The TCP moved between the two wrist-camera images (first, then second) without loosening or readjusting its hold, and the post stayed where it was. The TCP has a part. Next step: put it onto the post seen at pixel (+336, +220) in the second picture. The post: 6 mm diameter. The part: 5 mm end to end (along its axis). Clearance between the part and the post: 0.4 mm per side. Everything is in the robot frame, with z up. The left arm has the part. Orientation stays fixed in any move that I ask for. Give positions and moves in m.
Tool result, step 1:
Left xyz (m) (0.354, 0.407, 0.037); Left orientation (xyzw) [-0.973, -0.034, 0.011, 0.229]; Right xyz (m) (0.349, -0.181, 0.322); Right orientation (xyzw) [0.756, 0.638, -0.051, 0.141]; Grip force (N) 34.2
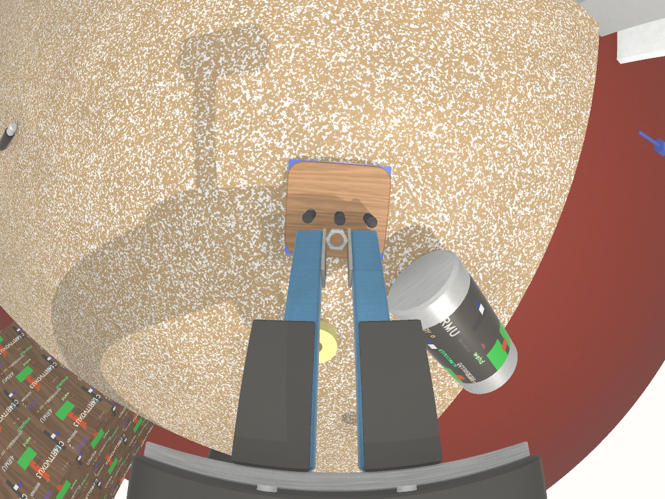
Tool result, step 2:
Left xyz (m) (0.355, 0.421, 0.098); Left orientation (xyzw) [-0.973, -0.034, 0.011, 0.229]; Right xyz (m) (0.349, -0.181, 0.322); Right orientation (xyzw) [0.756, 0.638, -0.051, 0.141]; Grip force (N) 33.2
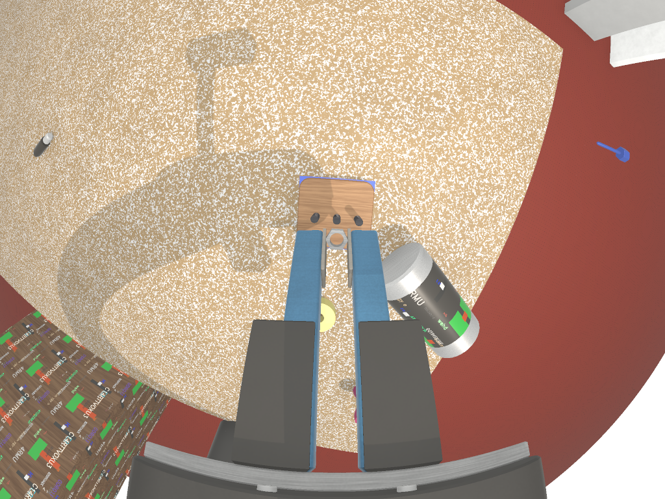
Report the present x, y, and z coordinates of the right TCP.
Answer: (0.349, -0.181, 0.322)
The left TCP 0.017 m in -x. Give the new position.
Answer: (0.338, 0.421, 0.098)
